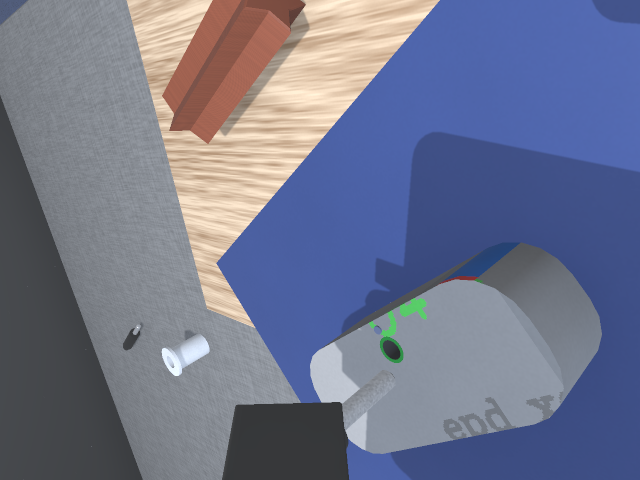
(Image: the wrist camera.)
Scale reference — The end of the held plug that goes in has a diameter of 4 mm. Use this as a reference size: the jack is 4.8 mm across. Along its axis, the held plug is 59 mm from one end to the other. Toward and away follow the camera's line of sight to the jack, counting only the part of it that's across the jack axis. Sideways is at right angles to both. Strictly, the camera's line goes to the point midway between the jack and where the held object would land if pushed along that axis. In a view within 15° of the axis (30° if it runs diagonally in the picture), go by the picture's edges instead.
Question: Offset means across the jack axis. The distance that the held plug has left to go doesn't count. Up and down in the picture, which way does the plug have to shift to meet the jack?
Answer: Up

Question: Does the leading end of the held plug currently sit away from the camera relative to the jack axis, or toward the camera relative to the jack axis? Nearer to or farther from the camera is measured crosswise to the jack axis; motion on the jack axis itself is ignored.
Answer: Toward

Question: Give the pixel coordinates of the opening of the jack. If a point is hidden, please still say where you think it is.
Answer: (391, 349)

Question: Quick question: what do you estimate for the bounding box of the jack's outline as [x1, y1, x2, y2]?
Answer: [382, 340, 400, 359]

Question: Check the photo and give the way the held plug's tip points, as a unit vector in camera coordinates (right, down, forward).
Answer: [0.69, -0.34, 0.64]

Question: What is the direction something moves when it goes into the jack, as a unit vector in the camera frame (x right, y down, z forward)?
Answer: [0.69, -0.34, 0.64]

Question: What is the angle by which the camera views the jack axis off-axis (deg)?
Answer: 50°

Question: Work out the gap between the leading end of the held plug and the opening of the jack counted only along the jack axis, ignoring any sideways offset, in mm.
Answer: 7.4 mm

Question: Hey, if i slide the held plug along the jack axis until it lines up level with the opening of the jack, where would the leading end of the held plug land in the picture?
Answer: (410, 359)

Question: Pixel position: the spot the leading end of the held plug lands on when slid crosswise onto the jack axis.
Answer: (370, 367)
